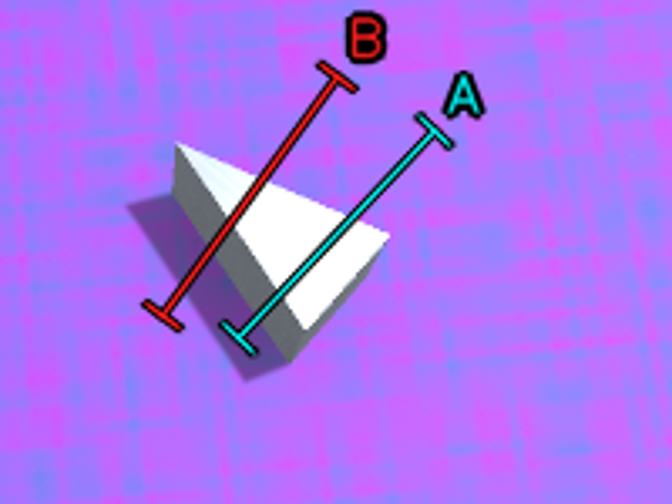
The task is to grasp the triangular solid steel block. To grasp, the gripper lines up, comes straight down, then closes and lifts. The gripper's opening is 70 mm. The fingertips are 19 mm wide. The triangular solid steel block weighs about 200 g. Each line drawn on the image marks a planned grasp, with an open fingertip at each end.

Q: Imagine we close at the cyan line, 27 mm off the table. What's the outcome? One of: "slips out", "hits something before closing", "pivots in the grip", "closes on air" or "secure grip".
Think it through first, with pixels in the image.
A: Open fingertips: (238, 338) and (434, 131)
Way in: clear.
The fingers overlap it by 4 mm from their tips.
Width at the pads: 29 mm
Once gripped, the pads press on it head-on.
Weight: about 200 g
Center of mass: (282, 257), 8 mm horizontally from the middle of where it's gripped
The pads can hold that.
Answer: secure grip
